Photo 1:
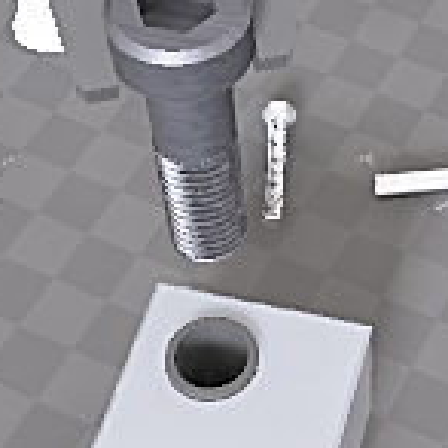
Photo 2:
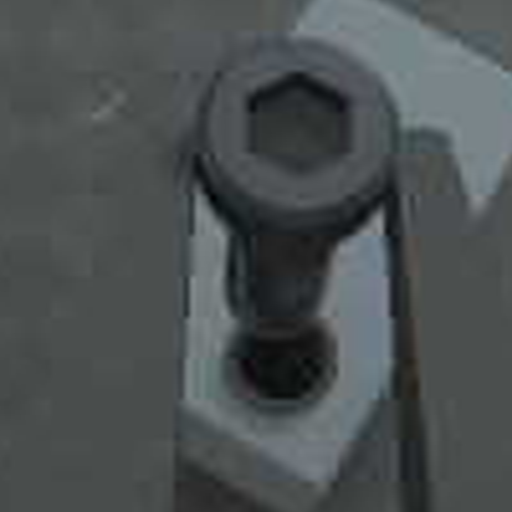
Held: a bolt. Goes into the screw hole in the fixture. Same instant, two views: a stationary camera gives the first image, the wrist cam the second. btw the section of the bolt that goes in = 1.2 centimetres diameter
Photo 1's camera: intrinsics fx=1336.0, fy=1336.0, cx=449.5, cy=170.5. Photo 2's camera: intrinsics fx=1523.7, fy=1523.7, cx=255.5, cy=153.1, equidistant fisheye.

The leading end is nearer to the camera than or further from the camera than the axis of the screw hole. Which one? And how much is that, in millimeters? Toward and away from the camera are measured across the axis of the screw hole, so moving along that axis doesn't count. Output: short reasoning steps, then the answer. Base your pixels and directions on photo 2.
Photo 2: leading end at [274, 292], screw hole at [281, 356]
Photo 1: leading end at [208, 233], screw hole at [211, 355]
Let g be the gap along the axis, d the offset away from photo 2's camera, and s the offset to the right in photo 2
s ≈ -2.4 mm
In photo 2 it looks 7.4 mm out along the axis: 0.26 g + 0.96 d + 0.02 s = 7.4
In photo 1 it looks 18.7 mm out along the axis: 0.51 g - 0.86 d + 0.06 s = 18.7
Solving: g = 34.3 mm, d = -1.5 mm
Final answer: nearer, 1.5 mm
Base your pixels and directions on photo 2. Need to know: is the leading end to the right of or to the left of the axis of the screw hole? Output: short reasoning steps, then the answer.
Leading end at [274, 292], screw hole at [281, 356]
Gap along the axis ≈ 34.4 mm
Pushed straight in, it lands at [263, 365]
Its miss has a component of 16.9 px to the left
Scale that way ≈ 7.08 px/mm
Offset = 16.9 / 7.08 = 2.4 mm
Final answer: left
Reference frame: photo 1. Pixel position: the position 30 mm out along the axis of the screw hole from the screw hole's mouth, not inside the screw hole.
[196, 259]
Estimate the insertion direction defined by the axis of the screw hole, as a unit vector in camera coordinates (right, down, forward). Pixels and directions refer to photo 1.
[-0.06, 0.61, 0.79]
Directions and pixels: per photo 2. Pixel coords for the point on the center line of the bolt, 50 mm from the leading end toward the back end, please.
[299, 124]
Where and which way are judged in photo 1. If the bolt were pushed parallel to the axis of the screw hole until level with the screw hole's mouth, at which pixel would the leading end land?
[224, 345]
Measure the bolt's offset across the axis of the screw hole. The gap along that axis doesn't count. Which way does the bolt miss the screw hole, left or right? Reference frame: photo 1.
right
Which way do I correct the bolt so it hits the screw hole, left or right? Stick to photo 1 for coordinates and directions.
left
